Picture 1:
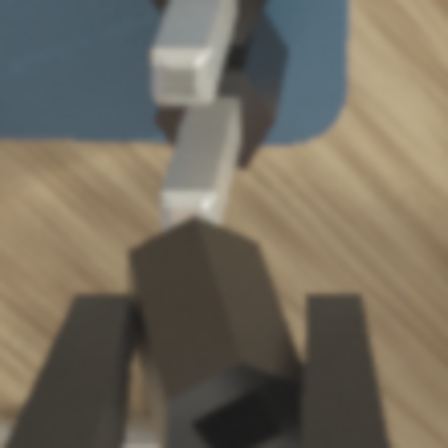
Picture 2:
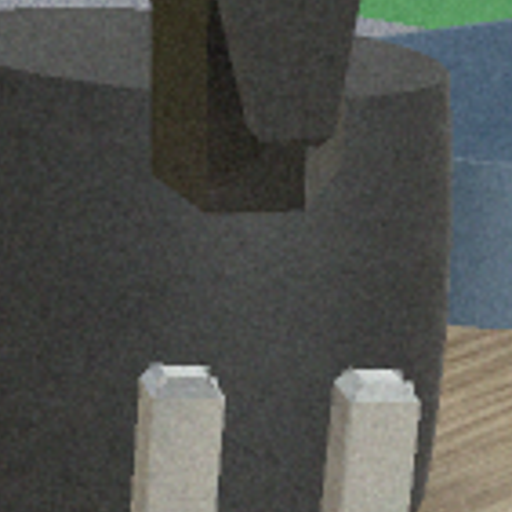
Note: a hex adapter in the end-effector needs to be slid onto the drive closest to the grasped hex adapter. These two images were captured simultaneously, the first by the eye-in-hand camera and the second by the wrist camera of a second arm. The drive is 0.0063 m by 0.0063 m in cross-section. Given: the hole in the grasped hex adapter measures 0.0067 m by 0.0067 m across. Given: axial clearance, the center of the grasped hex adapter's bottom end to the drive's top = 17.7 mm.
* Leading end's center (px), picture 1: [191, 275]
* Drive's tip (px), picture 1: [187, 222]
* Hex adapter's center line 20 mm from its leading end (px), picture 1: [229, 400]
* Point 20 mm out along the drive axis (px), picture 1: [162, 314]
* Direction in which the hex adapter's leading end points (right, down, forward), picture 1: [-0.24, -0.63, 0.74]
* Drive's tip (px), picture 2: [183, 371]
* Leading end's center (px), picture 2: [246, 173]
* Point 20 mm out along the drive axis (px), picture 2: [201, 136]
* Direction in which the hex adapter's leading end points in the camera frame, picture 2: [-0.02, 0.81, 0.59]
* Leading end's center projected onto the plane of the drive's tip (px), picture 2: [229, 381]
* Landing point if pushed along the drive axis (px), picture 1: [211, 195]
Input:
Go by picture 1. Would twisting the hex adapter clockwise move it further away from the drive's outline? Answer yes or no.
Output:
No
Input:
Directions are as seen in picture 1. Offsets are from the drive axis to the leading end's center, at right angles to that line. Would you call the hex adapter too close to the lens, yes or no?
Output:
Yes
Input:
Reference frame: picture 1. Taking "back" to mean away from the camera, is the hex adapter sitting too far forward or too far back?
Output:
too far forward
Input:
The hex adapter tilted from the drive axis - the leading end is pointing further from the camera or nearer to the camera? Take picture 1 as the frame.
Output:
Nearer
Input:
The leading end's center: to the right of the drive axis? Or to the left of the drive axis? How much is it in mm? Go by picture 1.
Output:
Right, 2 mm
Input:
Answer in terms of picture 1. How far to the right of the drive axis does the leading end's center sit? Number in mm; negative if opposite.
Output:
2
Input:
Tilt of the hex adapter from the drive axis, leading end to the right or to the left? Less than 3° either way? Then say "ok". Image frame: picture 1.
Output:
Left
